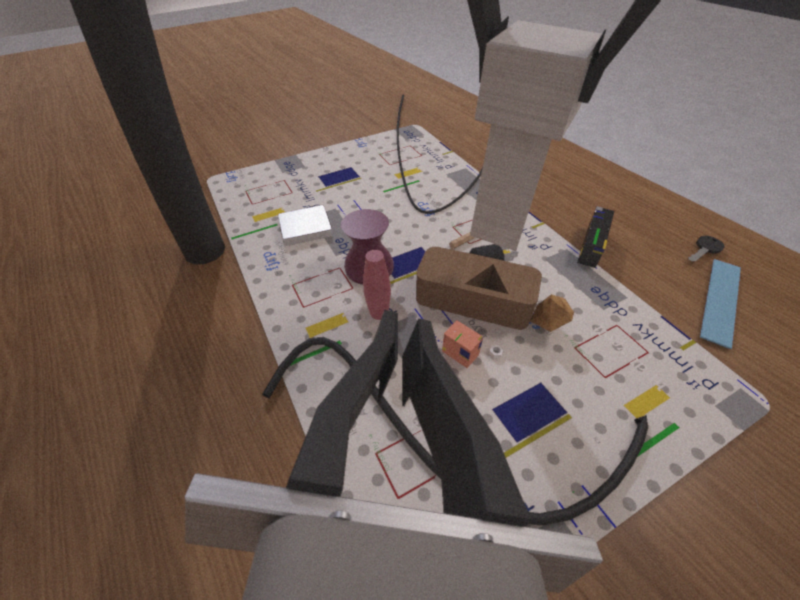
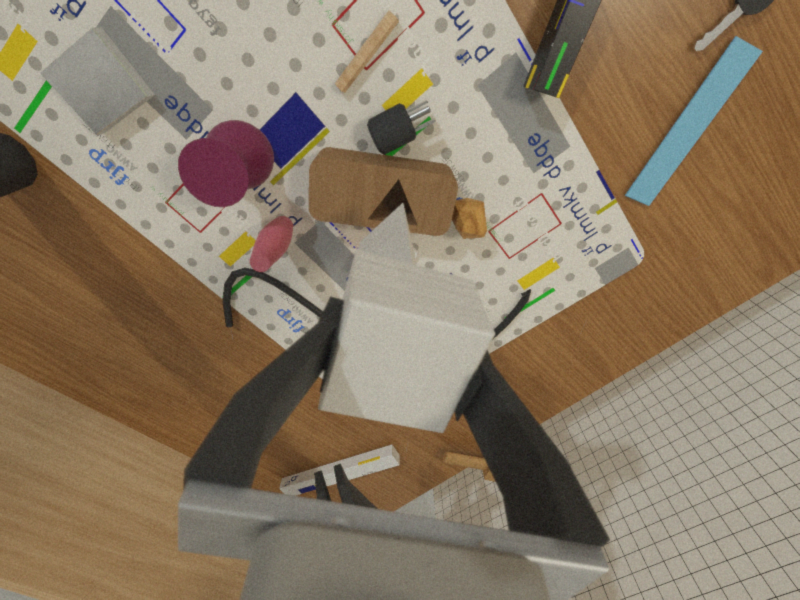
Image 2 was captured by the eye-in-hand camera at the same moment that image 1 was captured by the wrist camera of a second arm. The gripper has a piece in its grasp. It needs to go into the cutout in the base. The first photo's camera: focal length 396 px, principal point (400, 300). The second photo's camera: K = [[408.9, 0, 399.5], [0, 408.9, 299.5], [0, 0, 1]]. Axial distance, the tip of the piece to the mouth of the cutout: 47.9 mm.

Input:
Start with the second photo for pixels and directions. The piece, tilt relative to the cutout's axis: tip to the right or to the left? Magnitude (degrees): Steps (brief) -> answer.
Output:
Tip at (392, 234)
50 mm back along its center line: (395, 271)
If it were straight, that would be at (392, 273)
The difference has a component of 3.1 px to the right
At about 1.96 px/mm, that's 3.1 / 1.96 = 1.6 mm
Its rear end leans asin(1.6 / 50) = 2° that way, so its tip points to the left
=> left, 2 deg
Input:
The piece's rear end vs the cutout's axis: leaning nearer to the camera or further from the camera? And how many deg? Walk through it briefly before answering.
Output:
Tip at (392, 234)
50 mm back along its center line: (395, 271)
If it were straight, that would be at (392, 273)
The difference has a component of 1.5 px nearer to the camera
At about 1.73 px/mm, that's 1.5 / 1.73 = 0.9 mm
Its rear end leans asin(0.9 / 50) = 1° that way, so its tip points further from the camera
=> nearer, 1 deg
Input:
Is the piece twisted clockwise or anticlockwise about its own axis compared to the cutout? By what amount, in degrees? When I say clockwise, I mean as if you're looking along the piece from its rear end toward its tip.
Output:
clockwise, 9 deg
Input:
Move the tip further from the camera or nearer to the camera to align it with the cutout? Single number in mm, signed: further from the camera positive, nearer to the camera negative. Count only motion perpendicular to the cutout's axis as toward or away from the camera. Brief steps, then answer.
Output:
The second photo: tip at (392, 234), cutout at (394, 208)
The first photo: tip at (497, 235), cutout at (488, 280)
Let g be the gap along the axis, d the offset away from the second photo's camera, and s the offset to the right in the second photo
s ≈ -1.1 mm
In the second photo it looks 15.8 mm out along the axis: 0.33 g + 0.94 d + 0.01 s = 15.8
In the first photo it looks 34.2 mm out along the axis: 0.72 g - 0.7 d + 0.06 s = 34.2
Solving: g = 47.7 mm, d = 0.1 mm
=> -0.1
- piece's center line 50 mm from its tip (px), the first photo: (512, 175)
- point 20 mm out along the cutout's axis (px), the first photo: (492, 262)
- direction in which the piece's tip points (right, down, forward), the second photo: [-0.04, -0.51, 0.86]
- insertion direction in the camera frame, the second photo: [-0.01, -0.53, 0.85]
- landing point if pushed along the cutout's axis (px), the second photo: (393, 208)
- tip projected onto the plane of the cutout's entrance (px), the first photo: (487, 280)
